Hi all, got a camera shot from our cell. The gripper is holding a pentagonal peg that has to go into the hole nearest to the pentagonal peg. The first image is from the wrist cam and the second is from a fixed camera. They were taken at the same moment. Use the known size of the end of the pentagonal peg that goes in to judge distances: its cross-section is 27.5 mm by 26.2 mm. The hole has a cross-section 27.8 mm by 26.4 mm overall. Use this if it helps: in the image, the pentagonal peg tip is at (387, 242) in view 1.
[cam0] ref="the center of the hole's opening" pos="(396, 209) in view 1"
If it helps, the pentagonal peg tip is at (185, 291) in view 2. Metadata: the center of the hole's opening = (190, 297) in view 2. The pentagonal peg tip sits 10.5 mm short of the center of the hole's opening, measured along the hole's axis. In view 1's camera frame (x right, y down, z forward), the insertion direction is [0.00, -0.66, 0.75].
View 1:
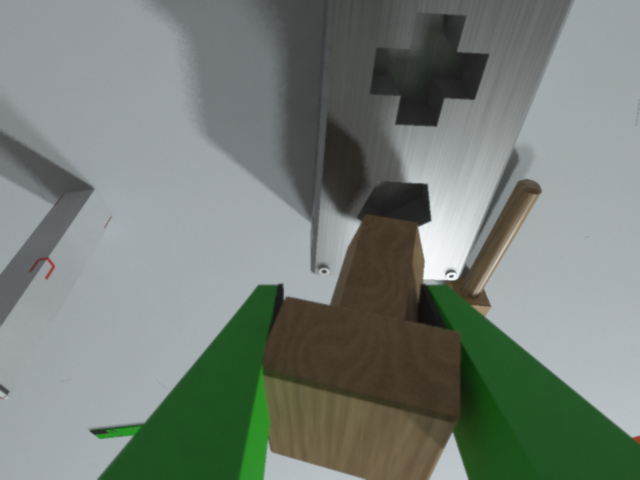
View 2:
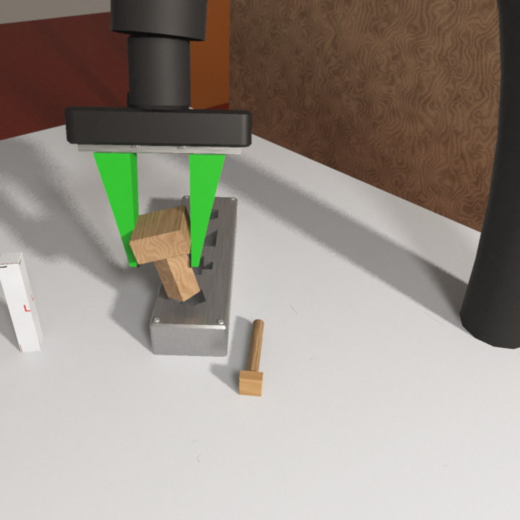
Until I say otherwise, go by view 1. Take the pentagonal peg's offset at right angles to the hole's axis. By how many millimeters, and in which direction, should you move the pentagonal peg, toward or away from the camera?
4.9 mm toward the camera
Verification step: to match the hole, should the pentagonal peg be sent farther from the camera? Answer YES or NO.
NO
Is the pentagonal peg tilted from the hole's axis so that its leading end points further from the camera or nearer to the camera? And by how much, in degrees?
Further, 5 degrees
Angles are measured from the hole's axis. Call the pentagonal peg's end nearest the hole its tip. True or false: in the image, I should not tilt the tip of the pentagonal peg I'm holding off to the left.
False
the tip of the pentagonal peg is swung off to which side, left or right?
right
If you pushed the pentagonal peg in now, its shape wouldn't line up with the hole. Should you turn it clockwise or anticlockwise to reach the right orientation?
Turn it clockwise.
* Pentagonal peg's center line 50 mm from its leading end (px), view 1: (362, 365)
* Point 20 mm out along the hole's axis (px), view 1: (405, 248)
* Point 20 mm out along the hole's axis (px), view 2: (189, 278)
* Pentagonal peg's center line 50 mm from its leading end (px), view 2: (166, 243)
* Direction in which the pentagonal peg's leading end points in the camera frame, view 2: [0.22, 0.80, 0.55]
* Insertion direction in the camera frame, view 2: [-0.05, 0.83, 0.56]
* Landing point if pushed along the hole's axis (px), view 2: (185, 301)
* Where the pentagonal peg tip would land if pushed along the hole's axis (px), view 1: (383, 223)
